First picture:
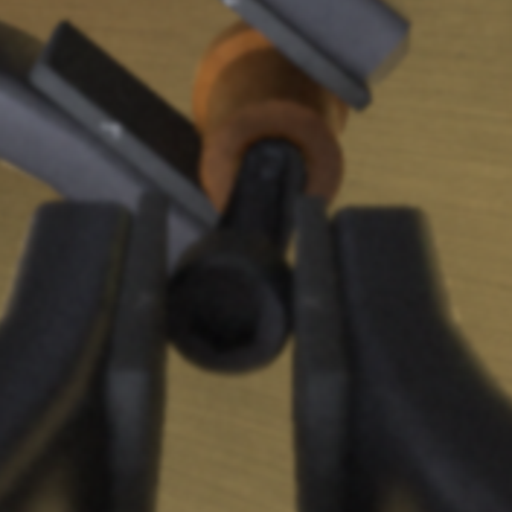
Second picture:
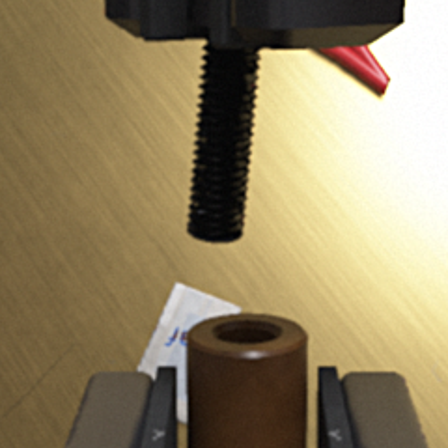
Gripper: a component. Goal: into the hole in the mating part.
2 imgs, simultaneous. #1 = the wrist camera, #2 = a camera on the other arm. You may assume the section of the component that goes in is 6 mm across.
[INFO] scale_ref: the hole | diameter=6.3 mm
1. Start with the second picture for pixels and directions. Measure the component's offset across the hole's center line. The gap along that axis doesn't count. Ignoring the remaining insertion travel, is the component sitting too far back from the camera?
No.
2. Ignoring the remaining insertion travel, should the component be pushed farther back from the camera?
Yes.
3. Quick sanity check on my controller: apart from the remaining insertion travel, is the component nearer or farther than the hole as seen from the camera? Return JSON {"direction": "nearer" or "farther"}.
{"direction": "nearer"}
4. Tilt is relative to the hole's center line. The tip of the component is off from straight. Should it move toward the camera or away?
toward
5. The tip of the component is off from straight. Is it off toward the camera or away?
away
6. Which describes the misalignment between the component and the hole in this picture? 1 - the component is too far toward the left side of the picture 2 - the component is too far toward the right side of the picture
1
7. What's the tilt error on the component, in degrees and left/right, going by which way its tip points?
5° left
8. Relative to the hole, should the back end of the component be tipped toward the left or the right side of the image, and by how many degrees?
Toward the left side, 5 degrees
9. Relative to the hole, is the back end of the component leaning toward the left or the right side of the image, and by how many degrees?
Toward the right side, 5 degrees
